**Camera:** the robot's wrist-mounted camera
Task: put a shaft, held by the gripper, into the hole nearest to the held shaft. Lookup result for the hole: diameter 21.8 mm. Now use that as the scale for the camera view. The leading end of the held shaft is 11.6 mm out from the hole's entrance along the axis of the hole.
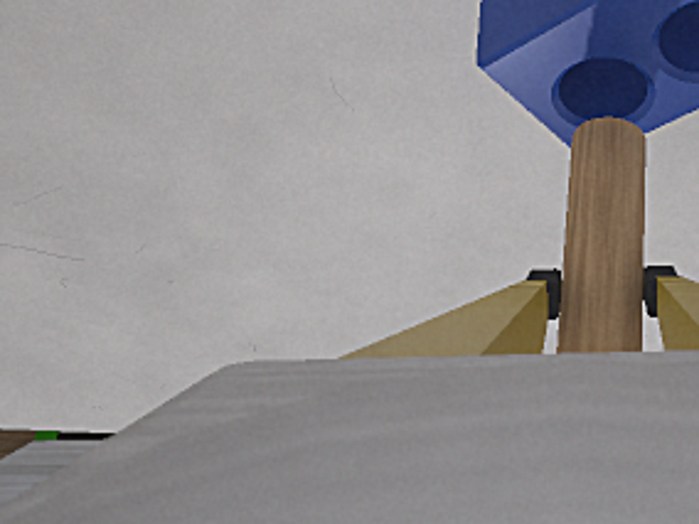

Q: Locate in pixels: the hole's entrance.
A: (603, 96)
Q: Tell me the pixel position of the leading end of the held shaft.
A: (608, 141)
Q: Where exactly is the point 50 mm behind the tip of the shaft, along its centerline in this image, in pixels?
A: (600, 330)
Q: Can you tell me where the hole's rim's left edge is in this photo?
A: (558, 97)
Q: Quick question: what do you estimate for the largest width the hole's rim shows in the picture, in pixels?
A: 90 px
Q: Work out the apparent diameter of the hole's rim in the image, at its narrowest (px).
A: 63 px
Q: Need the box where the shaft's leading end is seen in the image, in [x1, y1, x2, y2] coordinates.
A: [572, 117, 645, 164]
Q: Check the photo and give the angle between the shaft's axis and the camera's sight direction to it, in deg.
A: 51 deg
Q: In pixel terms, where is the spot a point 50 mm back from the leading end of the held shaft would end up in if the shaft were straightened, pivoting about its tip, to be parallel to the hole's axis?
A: (614, 326)
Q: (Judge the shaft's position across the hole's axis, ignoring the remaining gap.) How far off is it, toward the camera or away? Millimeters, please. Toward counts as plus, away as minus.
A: -3 mm
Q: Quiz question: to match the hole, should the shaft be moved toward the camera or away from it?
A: Toward it
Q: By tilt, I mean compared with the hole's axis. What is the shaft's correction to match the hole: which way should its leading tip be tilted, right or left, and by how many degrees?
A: Left, 3 degrees
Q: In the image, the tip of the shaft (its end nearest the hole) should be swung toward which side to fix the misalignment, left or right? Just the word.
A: left
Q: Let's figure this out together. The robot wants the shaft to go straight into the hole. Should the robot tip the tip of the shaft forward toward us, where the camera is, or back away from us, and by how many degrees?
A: Back away from us, 2 degrees.
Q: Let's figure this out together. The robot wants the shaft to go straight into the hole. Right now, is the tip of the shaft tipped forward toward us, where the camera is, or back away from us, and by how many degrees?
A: Forward toward us, 2 degrees.
